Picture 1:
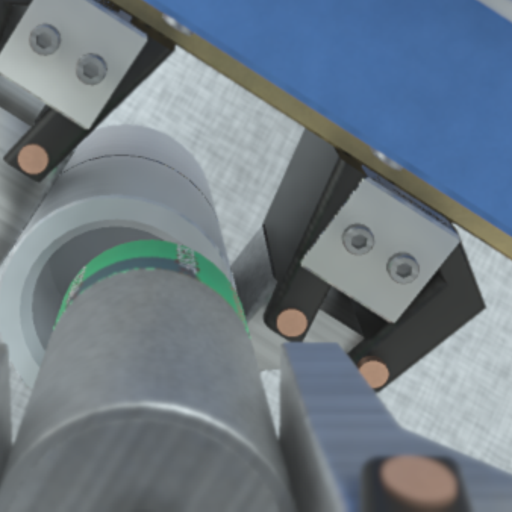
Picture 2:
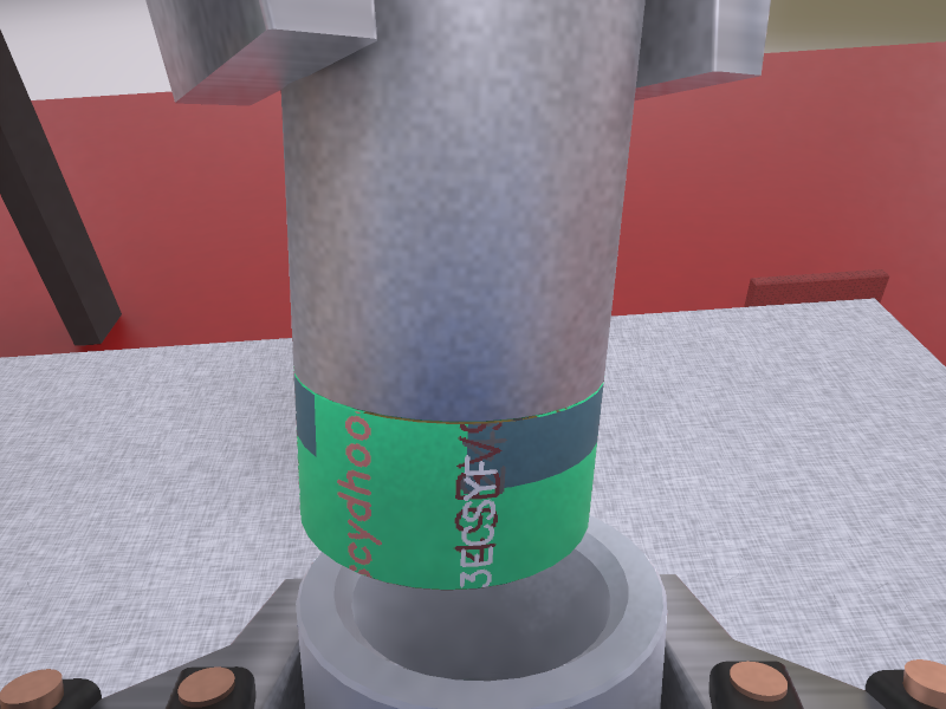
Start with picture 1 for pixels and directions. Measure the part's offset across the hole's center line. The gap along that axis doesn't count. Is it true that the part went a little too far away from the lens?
No

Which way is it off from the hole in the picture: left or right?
Right

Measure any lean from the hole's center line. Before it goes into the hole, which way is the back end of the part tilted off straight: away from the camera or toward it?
The back end is tilted 4° toward the camera.
